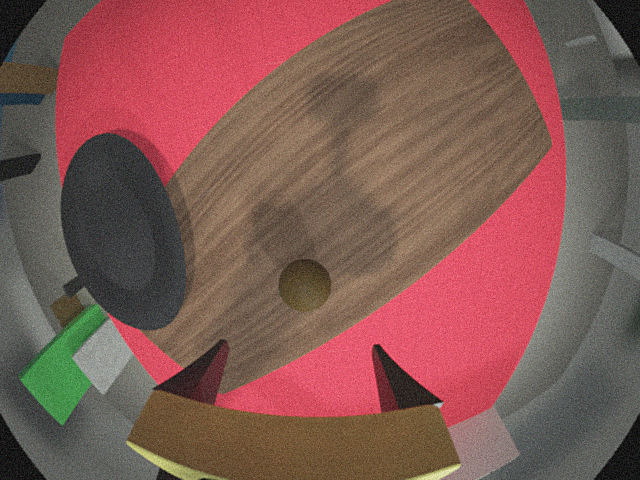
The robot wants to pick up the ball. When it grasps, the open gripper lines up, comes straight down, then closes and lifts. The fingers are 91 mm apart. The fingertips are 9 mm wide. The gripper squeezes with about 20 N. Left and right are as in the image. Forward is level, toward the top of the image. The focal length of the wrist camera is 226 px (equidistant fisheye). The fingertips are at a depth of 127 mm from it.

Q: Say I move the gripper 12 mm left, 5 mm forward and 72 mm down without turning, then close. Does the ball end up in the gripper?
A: Yes.
